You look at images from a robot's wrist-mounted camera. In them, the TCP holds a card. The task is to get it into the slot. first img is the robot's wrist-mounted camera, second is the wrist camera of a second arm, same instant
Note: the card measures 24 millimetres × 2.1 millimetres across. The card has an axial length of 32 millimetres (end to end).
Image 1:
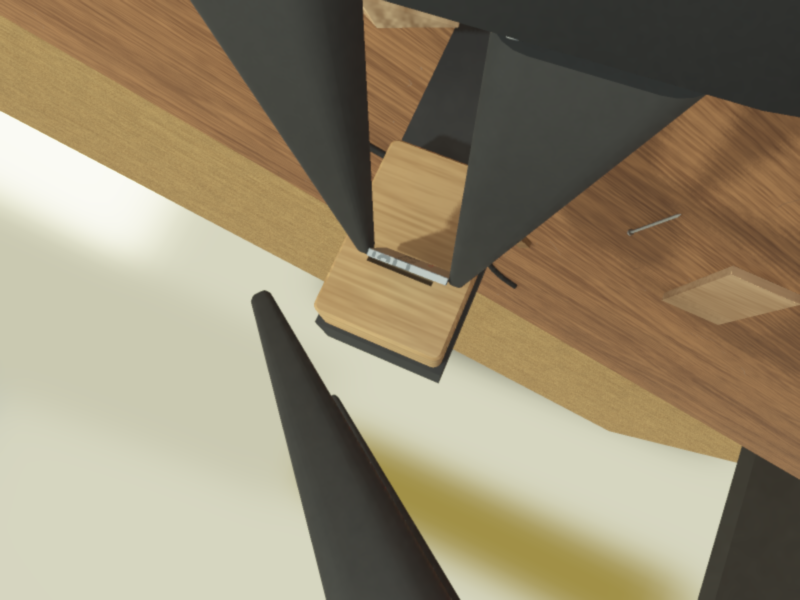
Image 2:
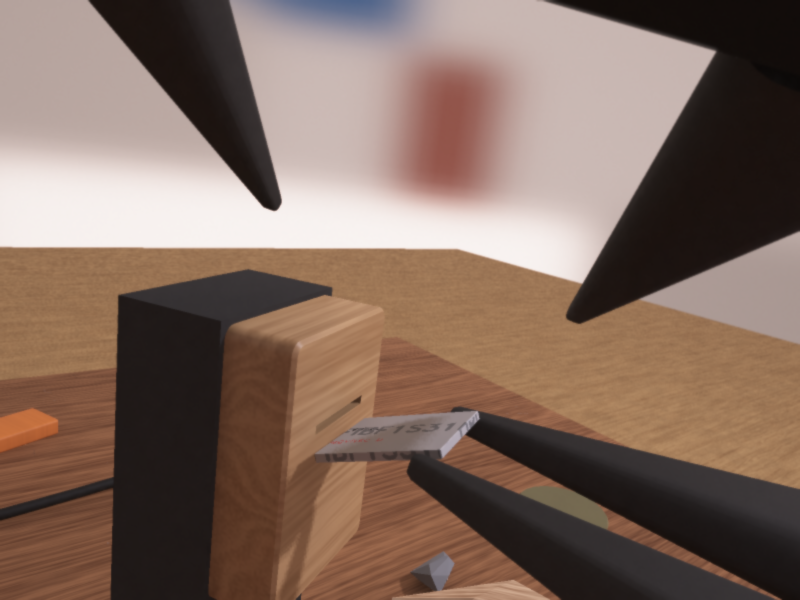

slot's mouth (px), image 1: x=399, y=270
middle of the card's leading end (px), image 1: x=418, y=262
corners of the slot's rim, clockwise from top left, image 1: x=369, y=254, x=434, y=280, x=431, y=286, x=366, y=260
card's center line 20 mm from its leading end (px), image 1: x=411, y=265
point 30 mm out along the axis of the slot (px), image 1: x=395, y=240
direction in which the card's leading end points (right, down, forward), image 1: [0.13, -0.10, 0.99]
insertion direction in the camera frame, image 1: [0.04, 0.24, 0.97]
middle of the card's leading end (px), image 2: x=341, y=438
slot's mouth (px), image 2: x=339, y=413
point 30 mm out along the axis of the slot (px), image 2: x=451, y=446
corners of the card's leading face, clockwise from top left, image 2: x=313, y=454, x=364, y=418, x=365, y=425, x=315, y=462
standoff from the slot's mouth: 3.6 mm
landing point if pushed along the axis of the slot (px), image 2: x=328, y=434
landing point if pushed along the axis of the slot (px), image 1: x=418, y=266
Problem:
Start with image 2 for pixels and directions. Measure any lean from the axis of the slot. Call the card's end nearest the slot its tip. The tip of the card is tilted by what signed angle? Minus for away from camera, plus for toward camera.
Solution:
-12.3°
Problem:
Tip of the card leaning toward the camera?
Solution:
No
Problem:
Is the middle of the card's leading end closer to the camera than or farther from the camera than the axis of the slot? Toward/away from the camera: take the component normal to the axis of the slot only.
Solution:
closer
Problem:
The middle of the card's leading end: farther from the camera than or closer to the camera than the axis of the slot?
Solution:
closer
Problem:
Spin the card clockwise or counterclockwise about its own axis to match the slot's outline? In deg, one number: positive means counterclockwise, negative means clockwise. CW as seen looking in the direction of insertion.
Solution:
-1.2
